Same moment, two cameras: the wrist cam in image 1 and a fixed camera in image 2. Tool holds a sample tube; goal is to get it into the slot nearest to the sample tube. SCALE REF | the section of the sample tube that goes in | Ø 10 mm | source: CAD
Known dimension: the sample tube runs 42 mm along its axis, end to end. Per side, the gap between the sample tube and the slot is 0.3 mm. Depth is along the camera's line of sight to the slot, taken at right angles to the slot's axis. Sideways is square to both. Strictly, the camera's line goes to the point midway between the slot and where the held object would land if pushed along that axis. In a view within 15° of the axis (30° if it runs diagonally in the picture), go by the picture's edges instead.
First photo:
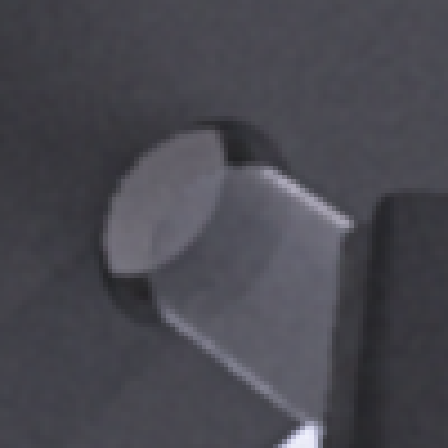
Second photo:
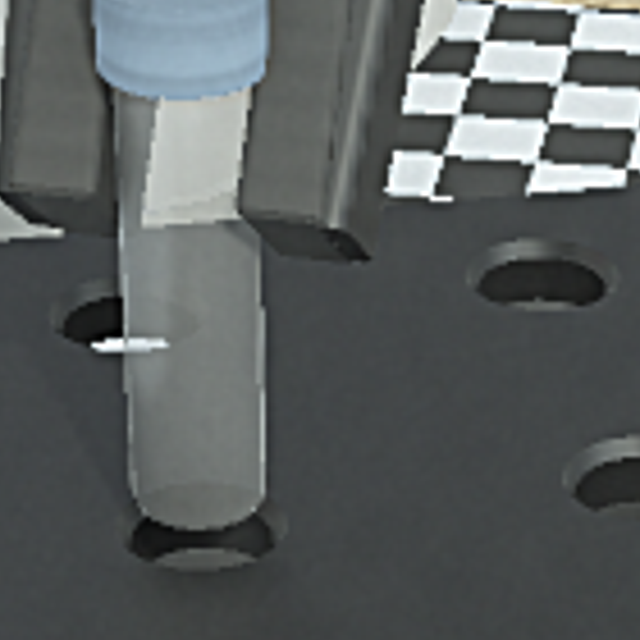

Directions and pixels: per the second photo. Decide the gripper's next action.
It's lined up and straight, so slide it straight in.
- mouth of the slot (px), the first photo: (197, 225)
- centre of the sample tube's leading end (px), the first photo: (217, 243)
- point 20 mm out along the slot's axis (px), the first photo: (410, 377)
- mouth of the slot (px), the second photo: (201, 525)
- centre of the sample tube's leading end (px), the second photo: (199, 498)
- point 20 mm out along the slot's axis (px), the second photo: (192, 286)
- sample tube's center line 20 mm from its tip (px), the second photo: (190, 258)
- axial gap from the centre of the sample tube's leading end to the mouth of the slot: 2.2 mm
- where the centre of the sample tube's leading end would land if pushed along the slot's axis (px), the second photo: (200, 524)
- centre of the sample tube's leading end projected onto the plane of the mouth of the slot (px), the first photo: (195, 227)
